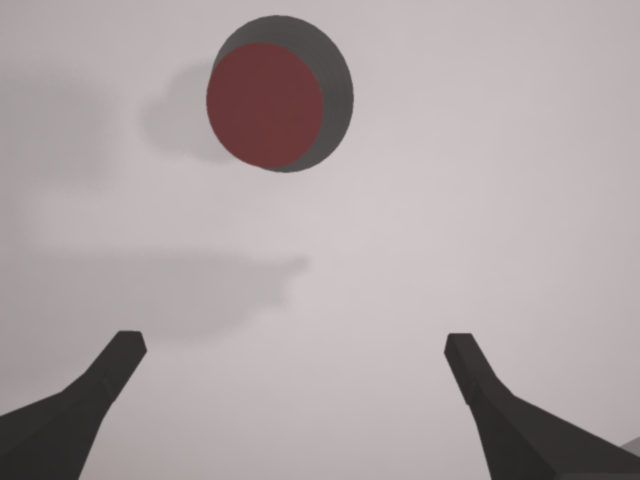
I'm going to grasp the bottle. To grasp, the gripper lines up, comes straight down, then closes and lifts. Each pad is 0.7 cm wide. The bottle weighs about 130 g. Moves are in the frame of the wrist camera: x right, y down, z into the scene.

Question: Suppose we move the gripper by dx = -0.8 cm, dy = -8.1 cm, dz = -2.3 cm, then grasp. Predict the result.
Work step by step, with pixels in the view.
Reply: Open fingertips: (72, 85) and (447, 84)
Their height above the table: 9.9 cm
Way in: clear.
The fingers overlap it by 1.9 cm from their tips.
Width at the pads: 2.8 cm
Once gripped, the pads press on it about 5° from head-on.
Weight: about 130 g
Center of mass: (290, 97), 0.5 cm horizontally from the middle of where it's gripped
The pads can hold that.
Answer: It's held firmly, and lifts cleanly.

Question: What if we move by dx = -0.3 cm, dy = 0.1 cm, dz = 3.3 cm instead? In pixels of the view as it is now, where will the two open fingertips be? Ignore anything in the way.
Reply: (177, 321) and (411, 322)

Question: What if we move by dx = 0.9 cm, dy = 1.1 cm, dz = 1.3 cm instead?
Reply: (184, 359) and (454, 360)

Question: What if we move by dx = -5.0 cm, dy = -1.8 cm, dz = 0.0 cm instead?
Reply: (5, 291) and (303, 293)

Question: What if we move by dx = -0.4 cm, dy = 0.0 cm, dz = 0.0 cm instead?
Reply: (135, 341) and (434, 343)

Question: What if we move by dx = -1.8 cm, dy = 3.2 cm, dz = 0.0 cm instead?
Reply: (95, 430) and (394, 432)

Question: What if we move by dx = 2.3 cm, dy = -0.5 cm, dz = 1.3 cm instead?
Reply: (219, 319) and (490, 321)

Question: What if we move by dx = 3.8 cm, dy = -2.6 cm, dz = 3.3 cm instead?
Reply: (266, 263) and (500, 264)
